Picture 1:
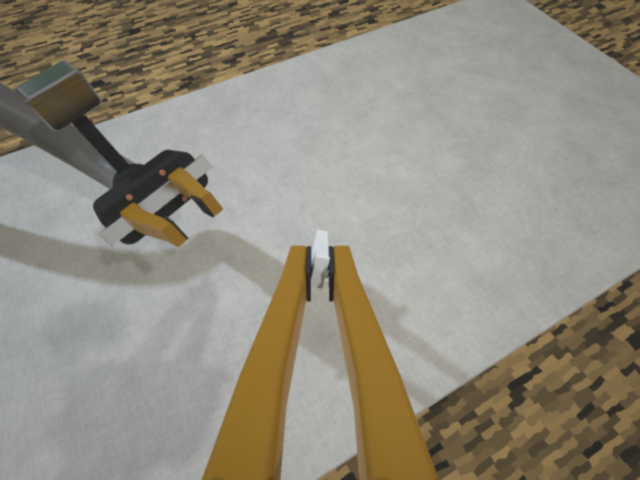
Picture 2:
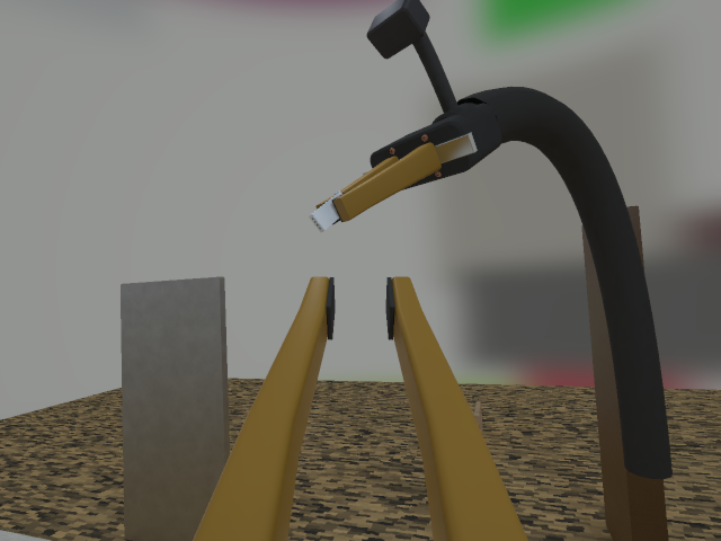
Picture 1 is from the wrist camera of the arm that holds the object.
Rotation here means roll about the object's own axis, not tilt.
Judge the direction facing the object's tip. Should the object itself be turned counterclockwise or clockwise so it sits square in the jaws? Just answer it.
clockwise

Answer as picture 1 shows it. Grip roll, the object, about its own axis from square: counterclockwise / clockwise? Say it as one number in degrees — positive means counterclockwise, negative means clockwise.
-12

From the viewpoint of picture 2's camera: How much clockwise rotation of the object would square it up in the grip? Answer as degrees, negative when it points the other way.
12

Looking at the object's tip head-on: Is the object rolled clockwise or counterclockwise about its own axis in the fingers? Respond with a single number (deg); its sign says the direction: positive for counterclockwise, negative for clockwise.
12
